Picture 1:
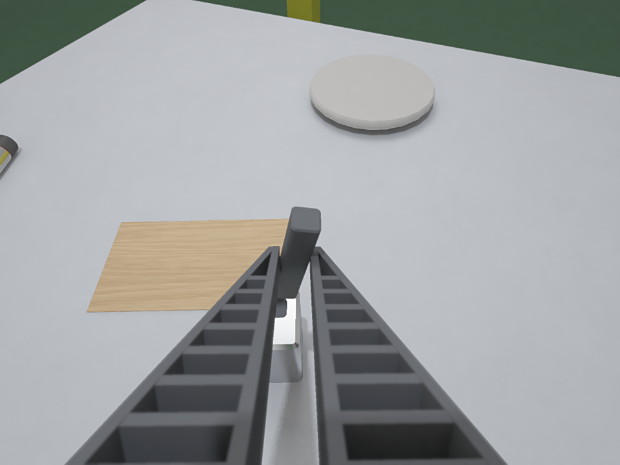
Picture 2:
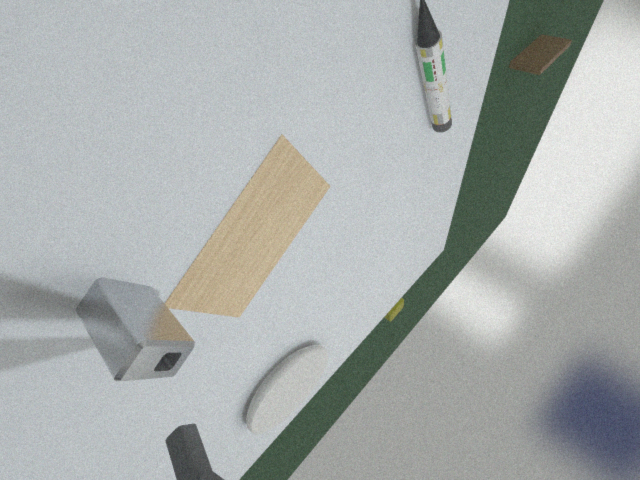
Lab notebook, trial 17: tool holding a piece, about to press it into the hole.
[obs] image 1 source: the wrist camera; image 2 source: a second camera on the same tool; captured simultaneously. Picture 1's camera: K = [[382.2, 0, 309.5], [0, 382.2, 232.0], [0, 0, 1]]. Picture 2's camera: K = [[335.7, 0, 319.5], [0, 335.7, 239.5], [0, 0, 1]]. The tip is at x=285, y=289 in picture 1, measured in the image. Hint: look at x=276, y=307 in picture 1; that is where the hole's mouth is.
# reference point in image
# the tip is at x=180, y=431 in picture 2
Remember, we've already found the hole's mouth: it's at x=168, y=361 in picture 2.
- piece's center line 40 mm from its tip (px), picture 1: x=301, y=235
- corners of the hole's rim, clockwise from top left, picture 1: x=266, y=298, x=287, y=297, x=287, y=317, x=264, y=318
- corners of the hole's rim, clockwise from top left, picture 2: x=165, y=352, x=183, y=352, x=171, y=370, x=151, y=371
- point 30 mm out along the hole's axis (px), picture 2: x=202, y=410
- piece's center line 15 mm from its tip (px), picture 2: x=193, y=469
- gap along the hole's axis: 31.7 mm
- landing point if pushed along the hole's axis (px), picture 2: x=144, y=374
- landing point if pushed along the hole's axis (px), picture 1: x=289, y=322

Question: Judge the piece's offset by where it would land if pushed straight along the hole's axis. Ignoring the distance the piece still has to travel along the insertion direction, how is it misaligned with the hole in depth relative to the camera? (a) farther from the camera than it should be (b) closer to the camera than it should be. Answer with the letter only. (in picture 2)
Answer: b

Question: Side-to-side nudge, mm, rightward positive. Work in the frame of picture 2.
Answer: 10.2 mm

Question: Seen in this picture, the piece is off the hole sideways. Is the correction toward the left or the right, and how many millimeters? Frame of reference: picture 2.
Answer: Toward the right, 10.2 mm

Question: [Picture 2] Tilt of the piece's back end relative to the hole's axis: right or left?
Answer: left

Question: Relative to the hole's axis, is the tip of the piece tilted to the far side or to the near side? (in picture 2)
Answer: near side

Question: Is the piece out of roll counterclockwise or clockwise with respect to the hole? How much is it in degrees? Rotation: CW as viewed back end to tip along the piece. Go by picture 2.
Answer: clockwise, 0.2°

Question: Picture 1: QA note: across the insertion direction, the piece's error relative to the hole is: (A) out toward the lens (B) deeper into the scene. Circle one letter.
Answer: A

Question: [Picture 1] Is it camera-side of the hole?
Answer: Yes.
